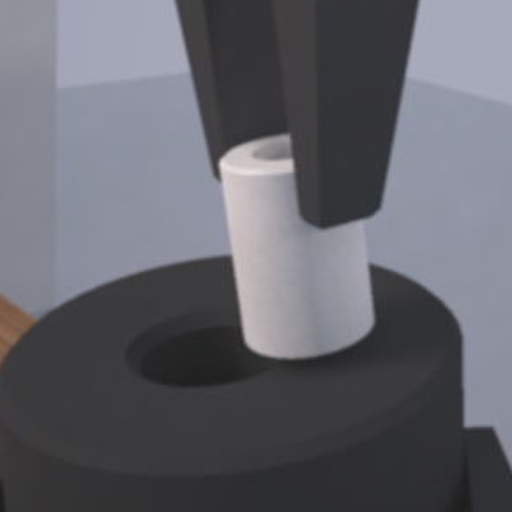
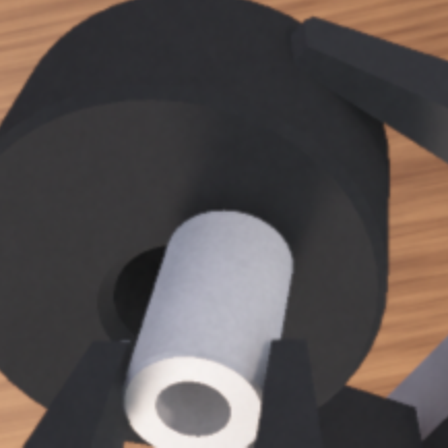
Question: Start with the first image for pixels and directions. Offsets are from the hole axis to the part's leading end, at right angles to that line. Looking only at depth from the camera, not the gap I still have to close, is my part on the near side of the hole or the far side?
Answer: It's on the near side.
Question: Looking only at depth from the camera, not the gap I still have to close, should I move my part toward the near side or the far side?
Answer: Toward the far side.
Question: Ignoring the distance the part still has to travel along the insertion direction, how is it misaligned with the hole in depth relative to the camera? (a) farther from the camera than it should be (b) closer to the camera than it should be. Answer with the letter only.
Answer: b
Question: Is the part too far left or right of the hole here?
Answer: right
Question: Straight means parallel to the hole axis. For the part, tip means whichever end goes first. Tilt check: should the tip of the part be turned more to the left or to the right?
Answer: left
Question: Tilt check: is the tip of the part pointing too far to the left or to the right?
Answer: right
